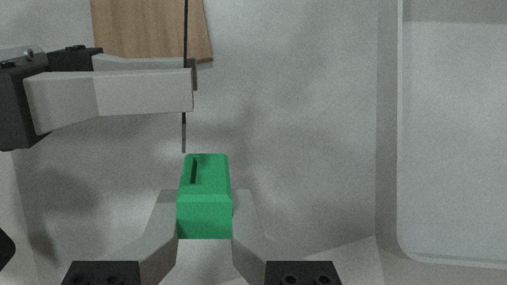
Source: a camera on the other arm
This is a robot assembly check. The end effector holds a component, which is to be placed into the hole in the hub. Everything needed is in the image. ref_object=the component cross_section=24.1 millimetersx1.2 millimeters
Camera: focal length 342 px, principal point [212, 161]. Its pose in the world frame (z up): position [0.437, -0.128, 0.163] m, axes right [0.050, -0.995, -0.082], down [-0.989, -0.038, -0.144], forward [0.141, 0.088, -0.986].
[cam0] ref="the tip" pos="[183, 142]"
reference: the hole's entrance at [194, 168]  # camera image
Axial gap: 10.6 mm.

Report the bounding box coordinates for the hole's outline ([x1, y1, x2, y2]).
[190, 156, 197, 183]
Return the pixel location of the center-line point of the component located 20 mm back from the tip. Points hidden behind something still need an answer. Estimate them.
[184, 86]
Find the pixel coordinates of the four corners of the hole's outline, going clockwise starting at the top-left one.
[193, 156], [197, 156], [195, 183], [190, 183]
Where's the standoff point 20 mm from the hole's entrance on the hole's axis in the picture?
[193, 116]
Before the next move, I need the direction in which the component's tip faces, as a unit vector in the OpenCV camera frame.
[-0.05, 0.94, 0.35]
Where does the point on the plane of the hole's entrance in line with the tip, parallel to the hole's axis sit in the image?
[184, 168]
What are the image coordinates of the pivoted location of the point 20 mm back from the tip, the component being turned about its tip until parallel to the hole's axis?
[181, 86]
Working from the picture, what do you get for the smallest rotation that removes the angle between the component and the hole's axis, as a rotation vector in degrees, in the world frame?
[-1, -3, 2]
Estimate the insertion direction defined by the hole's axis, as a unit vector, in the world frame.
[-0.85, 0.00, -0.52]
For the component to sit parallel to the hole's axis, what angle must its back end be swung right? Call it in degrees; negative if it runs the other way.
-3.0
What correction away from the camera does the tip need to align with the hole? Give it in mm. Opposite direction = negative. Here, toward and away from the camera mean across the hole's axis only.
0.1
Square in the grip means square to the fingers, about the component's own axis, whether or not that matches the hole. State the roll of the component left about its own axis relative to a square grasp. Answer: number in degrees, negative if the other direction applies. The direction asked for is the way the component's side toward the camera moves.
-4.9
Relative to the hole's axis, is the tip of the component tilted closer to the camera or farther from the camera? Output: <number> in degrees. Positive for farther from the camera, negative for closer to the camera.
-2.5
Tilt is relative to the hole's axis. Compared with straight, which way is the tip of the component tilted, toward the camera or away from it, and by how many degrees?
Toward the camera, 2.5°
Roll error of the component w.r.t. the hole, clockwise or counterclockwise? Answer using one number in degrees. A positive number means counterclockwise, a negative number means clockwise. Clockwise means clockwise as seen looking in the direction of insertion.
4.9
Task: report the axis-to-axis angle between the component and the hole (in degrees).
3.8
